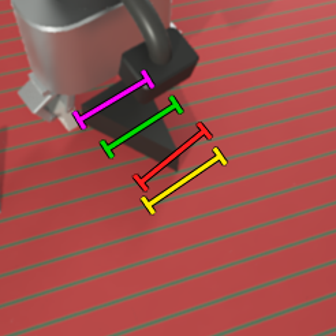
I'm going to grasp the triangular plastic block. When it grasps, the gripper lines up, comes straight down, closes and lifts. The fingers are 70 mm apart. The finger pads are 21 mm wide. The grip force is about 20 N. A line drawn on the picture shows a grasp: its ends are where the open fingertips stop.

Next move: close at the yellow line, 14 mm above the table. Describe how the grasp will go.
The fingers miss it, and close on air.
